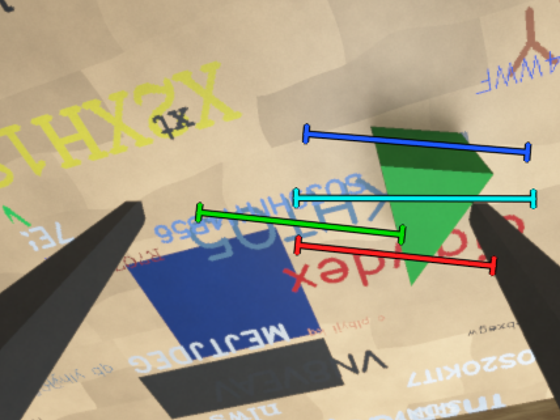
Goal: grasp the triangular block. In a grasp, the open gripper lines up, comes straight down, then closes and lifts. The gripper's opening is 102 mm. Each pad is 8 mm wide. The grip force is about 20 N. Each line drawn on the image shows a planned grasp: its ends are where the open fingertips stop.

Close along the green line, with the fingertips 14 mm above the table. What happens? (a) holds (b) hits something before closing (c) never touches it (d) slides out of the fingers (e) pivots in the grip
b
